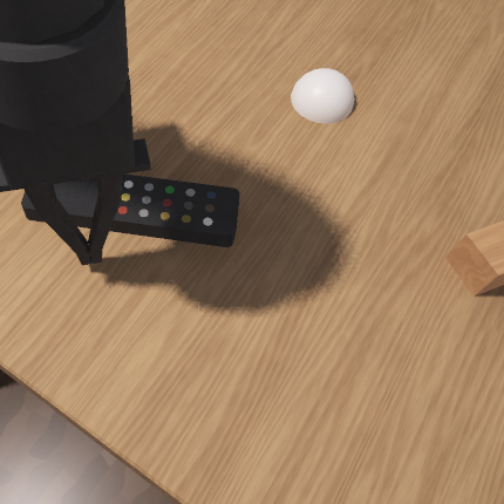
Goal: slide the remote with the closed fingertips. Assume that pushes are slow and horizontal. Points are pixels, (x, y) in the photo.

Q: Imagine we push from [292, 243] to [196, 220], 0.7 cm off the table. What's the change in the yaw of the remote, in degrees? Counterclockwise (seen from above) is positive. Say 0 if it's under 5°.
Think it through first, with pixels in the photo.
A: In the photo, it goes mostly left.
The center of mass is at [131, 204].
The push's line passes through the center of mass.
Pushing left, through the center of mass, slides it with almost no turn.
Answer: 0
